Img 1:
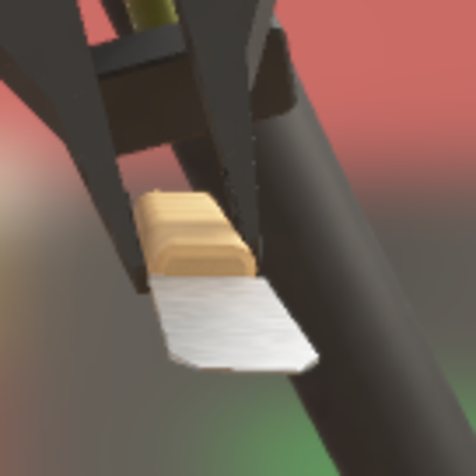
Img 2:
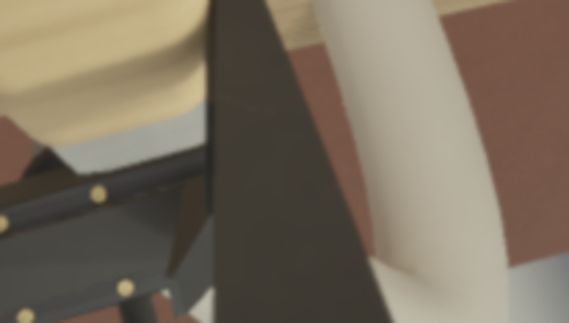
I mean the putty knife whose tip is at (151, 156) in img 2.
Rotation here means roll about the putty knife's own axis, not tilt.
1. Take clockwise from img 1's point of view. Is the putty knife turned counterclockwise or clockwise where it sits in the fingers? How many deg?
clockwise, 15 deg
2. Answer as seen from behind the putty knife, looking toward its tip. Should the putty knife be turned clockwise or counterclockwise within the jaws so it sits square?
clockwise
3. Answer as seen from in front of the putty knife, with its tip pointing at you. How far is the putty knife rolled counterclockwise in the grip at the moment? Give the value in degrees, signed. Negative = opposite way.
-15
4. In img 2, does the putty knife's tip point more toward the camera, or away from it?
away
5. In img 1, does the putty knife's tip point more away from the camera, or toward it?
toward
